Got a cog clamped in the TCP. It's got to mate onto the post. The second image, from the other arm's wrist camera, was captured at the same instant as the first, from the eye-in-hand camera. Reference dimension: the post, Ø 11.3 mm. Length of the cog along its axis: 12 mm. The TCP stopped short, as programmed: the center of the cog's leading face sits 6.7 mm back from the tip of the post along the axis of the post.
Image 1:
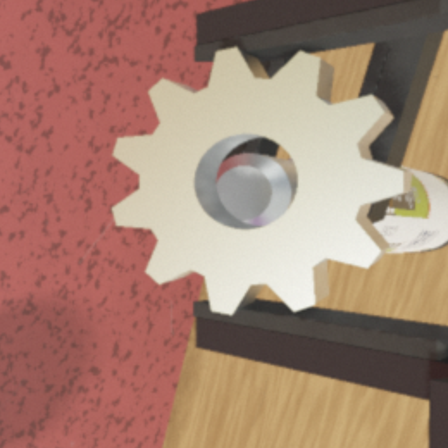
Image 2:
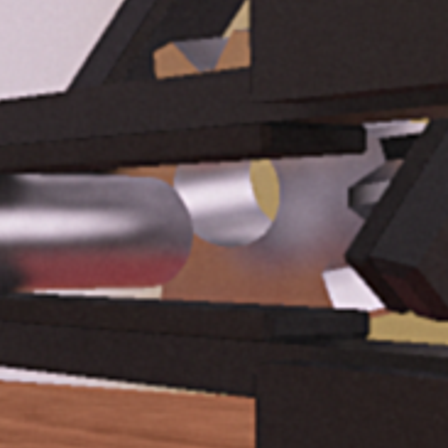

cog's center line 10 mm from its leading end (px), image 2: (290, 180)
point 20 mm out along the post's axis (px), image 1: (189, 187)
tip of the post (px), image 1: (242, 193)
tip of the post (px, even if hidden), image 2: (157, 232)
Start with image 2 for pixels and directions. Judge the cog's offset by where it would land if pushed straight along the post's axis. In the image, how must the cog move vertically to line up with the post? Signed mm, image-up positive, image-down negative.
-4.3 mm
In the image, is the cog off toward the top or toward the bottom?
Top
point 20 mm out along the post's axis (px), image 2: (294, 231)
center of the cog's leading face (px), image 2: (224, 190)
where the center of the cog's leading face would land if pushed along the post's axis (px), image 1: (279, 183)
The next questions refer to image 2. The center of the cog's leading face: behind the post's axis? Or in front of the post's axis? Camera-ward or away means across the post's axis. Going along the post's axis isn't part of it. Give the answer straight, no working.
in front
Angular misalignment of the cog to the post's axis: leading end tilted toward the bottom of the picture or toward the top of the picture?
down
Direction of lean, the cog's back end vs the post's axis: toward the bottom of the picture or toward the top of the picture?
up
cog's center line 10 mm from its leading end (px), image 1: (247, 181)
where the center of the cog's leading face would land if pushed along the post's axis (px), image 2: (176, 190)
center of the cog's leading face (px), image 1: (263, 181)
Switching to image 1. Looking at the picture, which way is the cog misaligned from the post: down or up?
Up
